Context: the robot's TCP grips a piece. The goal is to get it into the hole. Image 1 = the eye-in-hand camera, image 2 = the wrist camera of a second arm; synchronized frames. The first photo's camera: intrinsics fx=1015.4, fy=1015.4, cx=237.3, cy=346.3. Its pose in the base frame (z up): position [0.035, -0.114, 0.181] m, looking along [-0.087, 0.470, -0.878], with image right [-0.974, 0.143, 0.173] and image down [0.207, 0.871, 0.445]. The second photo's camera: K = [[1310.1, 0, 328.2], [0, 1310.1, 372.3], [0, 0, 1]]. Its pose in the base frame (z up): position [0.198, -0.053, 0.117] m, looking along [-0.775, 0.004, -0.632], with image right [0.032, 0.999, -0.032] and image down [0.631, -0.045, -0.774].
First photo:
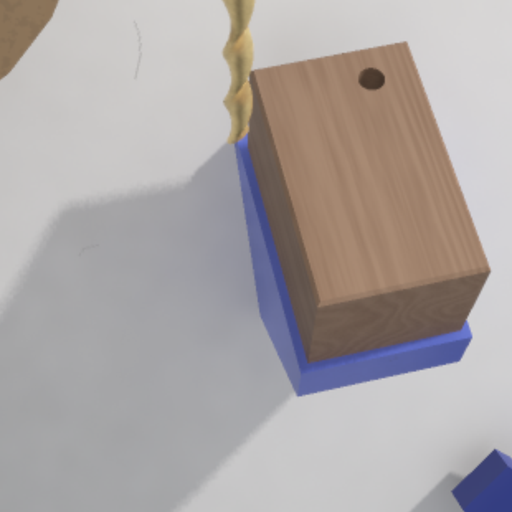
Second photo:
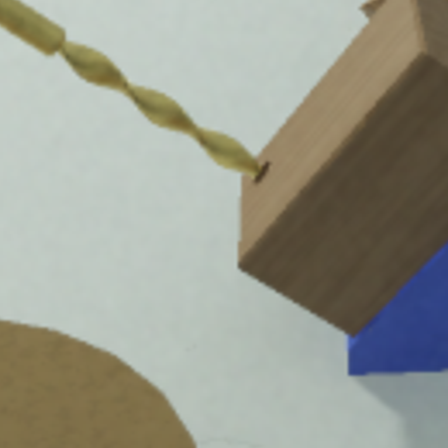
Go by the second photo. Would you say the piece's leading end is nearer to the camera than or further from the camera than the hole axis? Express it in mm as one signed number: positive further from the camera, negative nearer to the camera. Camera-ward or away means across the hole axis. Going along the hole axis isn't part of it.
-32.9
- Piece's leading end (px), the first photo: (237, 134)
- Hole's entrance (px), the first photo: (371, 79)
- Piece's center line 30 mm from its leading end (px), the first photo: (237, 16)
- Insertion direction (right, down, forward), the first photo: [0.00, 0.39, 0.92]
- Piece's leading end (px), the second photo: (256, 171)
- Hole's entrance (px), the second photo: (261, 172)
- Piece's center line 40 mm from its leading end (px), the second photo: (40, 32)
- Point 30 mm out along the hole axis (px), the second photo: (126, 86)
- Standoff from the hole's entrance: 11.0 mm
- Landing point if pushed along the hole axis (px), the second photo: (309, 205)
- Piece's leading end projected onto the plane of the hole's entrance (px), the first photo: (237, 169)
